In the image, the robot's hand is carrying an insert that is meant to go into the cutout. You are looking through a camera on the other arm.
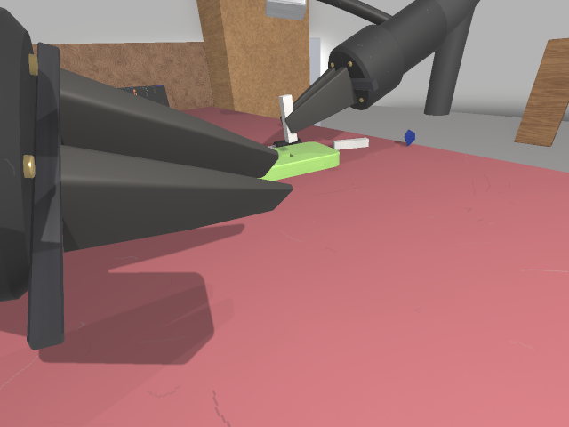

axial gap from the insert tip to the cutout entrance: 0.015 m
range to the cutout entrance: 32.2 cm

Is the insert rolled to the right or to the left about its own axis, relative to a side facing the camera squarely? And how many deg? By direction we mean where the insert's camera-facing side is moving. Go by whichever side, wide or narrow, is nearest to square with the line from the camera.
Hard to tell from this view: somewhere between 3° left and 47° right. A closer look or another angle would help.
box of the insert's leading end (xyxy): [285, 139, 297, 143]
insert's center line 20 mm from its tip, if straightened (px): [290, 123]
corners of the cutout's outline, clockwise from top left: [280, 155], [289, 153], [294, 155], [284, 157]
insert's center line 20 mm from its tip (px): [288, 123]
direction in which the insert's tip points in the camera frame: [0.15, 0.86, 0.50]

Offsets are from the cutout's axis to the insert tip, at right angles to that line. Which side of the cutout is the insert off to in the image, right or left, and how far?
Right, 6 mm

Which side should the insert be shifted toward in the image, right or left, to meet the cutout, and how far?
Left, 6 mm

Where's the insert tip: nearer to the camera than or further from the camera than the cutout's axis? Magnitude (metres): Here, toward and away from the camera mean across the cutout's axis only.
Can't tell exactly from this view: probably between 0.006 m nearer and 0.011 m further. A closer look or another angle would help.

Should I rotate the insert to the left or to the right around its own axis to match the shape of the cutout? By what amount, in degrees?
Can't tell exactly from this view: probably between 33° left and 18° right. A closer look or another angle would help.

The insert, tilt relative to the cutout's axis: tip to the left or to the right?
right

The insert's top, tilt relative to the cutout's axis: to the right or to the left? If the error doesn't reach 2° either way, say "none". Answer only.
left
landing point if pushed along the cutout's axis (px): [292, 154]
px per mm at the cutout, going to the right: 0.9
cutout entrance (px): [287, 155]
